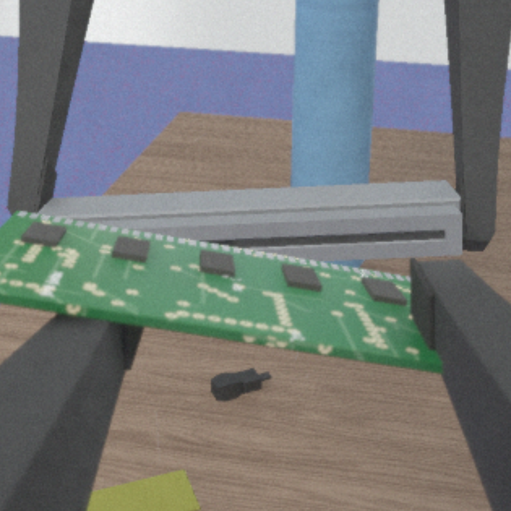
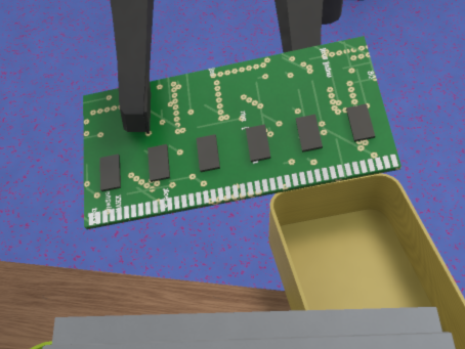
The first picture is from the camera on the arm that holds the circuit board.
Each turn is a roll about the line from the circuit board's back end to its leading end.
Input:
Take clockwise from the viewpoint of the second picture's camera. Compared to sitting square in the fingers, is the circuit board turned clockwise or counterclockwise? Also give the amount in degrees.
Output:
counterclockwise, 13 degrees
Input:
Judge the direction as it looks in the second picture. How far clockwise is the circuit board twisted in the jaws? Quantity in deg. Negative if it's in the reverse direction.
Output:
-13
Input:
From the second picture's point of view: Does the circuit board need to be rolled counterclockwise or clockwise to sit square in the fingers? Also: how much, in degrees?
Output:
clockwise, 13 degrees
